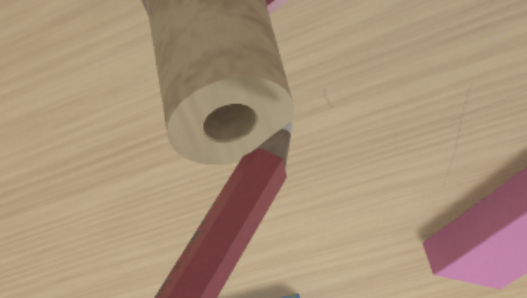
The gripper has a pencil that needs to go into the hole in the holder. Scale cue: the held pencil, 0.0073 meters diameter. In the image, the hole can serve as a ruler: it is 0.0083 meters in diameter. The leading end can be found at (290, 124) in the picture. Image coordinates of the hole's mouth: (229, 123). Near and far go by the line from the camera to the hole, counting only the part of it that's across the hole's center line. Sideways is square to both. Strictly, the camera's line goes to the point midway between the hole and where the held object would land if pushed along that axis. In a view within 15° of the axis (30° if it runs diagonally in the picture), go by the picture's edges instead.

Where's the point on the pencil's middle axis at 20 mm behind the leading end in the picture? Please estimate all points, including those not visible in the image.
(237, 211)
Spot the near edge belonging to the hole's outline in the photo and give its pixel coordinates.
(224, 106)
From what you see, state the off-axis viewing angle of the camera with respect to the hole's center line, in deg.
48.5
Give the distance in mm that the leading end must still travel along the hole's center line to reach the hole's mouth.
2.5 mm
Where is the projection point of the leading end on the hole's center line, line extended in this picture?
(232, 135)
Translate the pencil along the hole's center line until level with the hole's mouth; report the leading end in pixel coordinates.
(287, 112)
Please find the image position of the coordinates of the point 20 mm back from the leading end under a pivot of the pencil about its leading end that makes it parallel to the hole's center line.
(317, 227)
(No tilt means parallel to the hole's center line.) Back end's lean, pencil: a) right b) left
b
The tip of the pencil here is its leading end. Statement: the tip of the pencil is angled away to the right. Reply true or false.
true
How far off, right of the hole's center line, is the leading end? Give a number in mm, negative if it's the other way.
8.8
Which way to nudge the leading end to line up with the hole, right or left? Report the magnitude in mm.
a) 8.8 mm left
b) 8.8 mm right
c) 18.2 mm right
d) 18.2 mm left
a
